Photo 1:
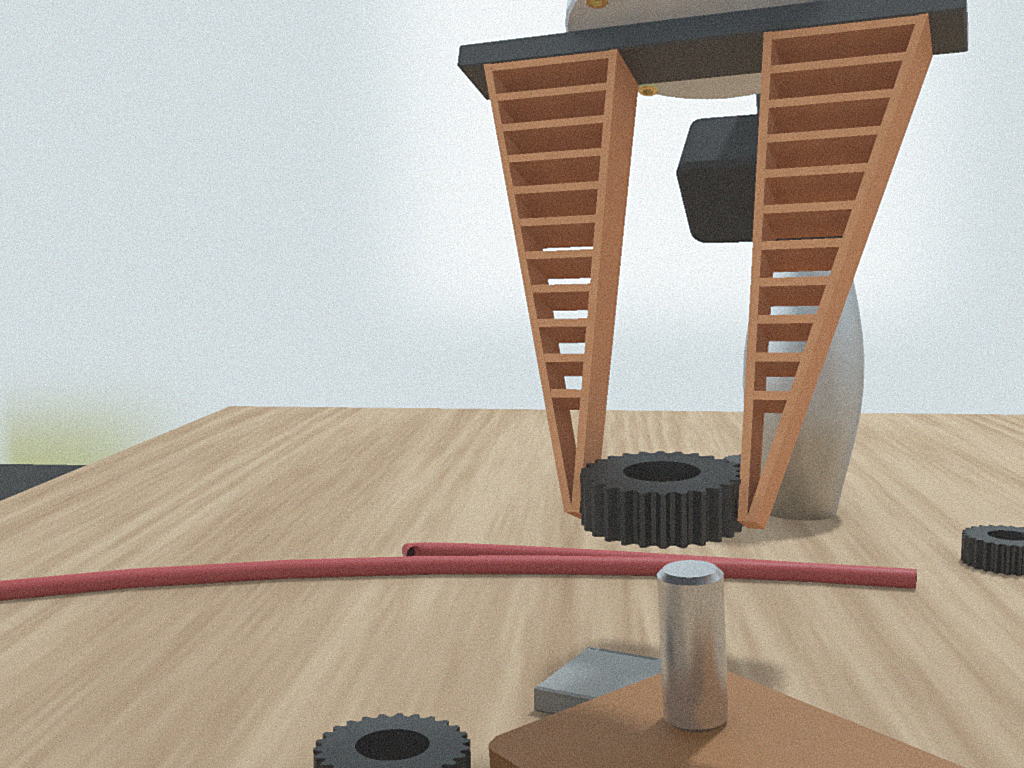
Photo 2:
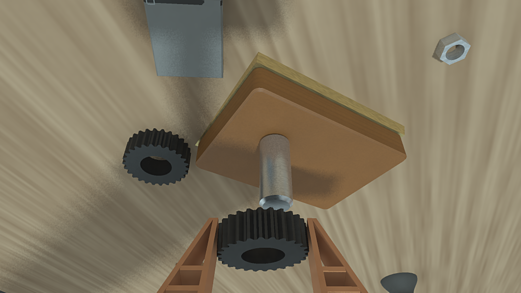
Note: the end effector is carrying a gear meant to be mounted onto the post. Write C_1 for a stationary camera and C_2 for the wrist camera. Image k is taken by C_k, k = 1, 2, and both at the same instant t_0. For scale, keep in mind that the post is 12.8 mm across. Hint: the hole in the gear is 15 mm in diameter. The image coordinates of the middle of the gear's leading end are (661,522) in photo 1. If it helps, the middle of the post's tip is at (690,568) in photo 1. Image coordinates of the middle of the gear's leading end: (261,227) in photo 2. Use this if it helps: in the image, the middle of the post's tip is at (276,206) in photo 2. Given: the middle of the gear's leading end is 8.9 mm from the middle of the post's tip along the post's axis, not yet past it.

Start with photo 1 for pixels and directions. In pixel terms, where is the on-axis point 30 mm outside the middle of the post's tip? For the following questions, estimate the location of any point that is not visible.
(684,416)

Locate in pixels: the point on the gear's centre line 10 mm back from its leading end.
(661,472)

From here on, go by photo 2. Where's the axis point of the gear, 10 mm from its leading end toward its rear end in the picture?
(263,255)

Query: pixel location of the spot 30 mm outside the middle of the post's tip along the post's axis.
(278,289)

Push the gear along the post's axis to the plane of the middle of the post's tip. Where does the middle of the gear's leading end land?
(262,206)

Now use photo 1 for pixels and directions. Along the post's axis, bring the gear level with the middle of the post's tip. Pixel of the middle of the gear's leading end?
(663,566)

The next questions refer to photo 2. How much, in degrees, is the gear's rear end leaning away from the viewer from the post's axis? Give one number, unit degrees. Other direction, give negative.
1

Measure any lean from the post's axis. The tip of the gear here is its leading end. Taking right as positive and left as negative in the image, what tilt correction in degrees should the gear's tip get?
2°

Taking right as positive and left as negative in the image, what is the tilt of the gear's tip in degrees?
-2°

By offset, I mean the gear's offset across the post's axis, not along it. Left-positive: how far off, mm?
5.3 mm

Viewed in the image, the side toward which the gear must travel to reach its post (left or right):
Right
